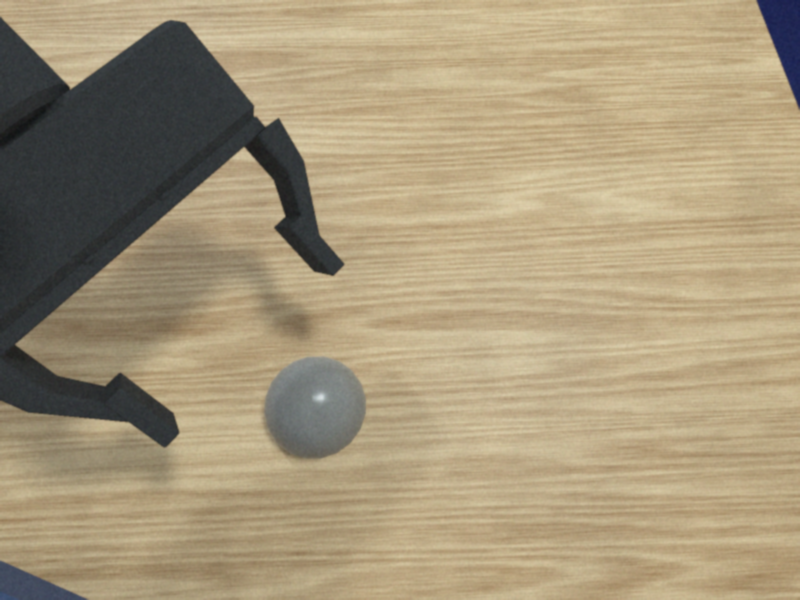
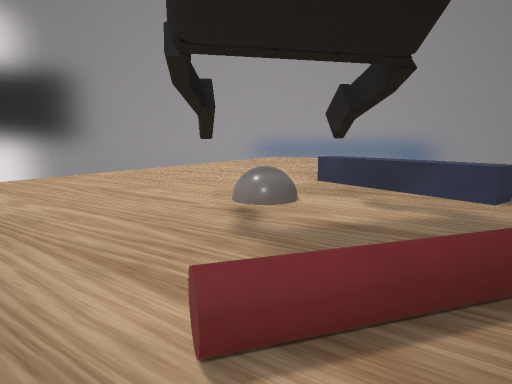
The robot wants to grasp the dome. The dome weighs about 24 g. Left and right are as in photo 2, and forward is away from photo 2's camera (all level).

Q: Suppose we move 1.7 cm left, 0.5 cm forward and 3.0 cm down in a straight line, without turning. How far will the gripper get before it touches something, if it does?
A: All the way
